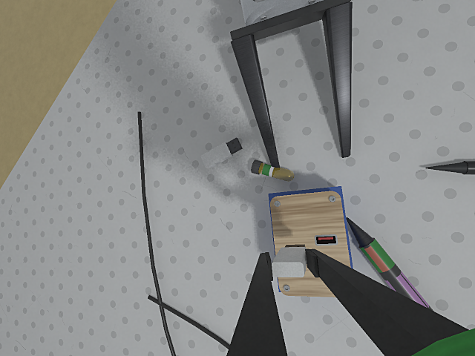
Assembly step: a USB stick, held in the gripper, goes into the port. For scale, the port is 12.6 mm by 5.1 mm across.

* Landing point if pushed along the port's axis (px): (297, 242)
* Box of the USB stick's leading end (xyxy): [285, 244, 305, 251]
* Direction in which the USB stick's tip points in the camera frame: [0.33, 0.04, 0.94]

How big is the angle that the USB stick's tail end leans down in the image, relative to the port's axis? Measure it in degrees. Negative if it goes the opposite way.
2

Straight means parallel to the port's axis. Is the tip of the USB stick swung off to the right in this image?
Yes.

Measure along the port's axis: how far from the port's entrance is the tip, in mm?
Can't tell exactly when looking along the axis: probably 5 to 23 mm. A side view would settle it.
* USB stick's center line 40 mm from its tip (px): (287, 268)
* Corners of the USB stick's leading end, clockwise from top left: (285, 244), (304, 244), (305, 251), (286, 251)
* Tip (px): (295, 248)

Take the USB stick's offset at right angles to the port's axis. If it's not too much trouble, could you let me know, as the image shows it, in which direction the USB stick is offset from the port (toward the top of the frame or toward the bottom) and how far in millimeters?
Toward the bottom of the frame, 3.1 mm

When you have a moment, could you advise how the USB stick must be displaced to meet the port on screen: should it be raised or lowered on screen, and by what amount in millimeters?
Raised, 3.1 mm
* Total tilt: 2°
